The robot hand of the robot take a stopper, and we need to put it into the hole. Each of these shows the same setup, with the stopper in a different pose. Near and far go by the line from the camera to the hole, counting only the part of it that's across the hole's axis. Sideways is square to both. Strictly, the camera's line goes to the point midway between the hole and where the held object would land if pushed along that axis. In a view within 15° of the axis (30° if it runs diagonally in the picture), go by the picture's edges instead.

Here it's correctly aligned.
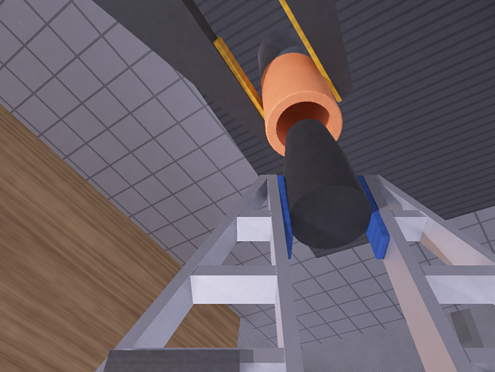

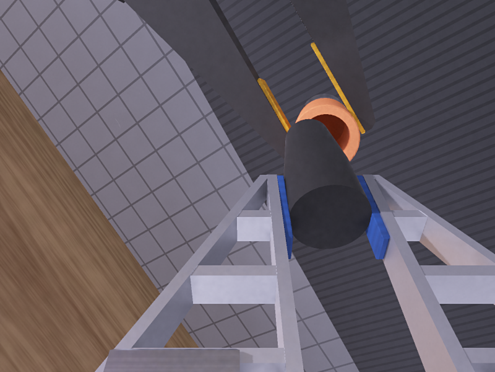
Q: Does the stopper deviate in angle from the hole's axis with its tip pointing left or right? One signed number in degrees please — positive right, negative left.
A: -10

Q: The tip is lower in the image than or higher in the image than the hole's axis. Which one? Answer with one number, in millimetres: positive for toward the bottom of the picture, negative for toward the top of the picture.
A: -3.4
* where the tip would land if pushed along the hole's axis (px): [309, 128]

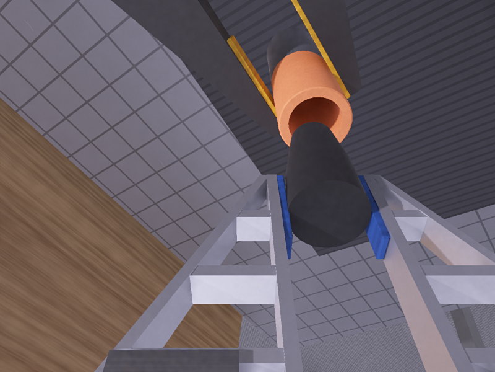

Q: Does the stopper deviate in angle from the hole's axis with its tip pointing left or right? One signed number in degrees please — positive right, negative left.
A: 2
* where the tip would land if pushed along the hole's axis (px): [306, 123]

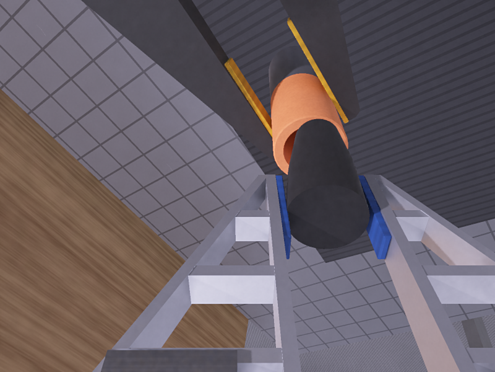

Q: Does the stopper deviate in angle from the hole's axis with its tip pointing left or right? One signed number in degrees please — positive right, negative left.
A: 3

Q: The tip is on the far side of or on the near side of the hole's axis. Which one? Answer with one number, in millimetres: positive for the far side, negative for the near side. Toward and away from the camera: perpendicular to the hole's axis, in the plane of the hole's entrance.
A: -6.7
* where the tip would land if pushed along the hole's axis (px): [314, 128]

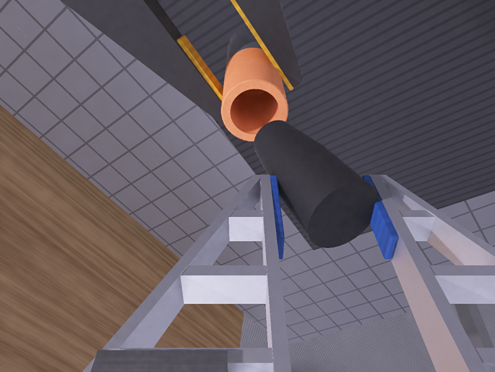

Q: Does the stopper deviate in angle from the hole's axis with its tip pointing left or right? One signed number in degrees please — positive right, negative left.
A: -21

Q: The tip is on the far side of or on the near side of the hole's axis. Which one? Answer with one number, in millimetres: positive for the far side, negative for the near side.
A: -2.8
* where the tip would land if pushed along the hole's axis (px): [268, 102]

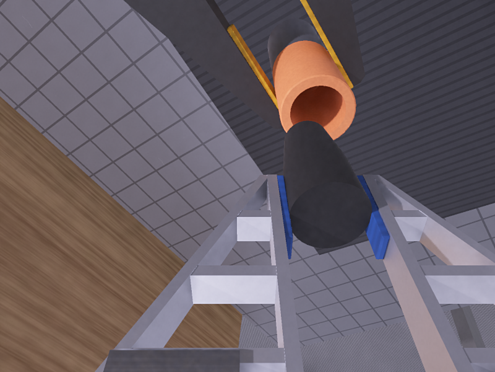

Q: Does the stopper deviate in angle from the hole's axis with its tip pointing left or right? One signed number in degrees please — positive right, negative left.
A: -1

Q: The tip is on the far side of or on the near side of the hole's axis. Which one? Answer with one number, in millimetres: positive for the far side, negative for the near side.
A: 1.8
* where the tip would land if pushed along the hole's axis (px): [301, 124]

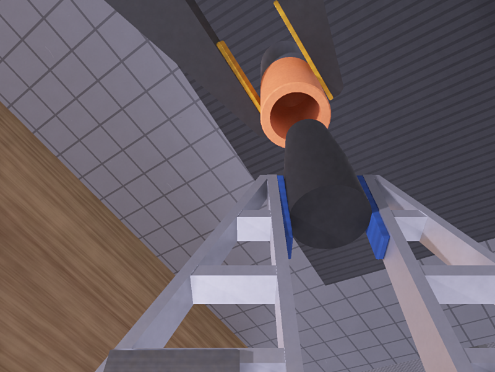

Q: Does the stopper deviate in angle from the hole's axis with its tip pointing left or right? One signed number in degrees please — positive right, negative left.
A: -1
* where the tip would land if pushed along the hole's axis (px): [301, 116]

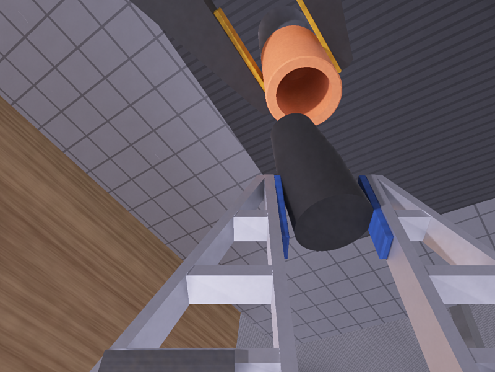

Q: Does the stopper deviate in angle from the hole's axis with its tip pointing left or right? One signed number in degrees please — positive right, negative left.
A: -7

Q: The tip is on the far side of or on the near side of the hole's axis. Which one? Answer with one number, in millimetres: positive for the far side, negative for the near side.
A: 3.7
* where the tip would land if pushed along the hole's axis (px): [287, 112]
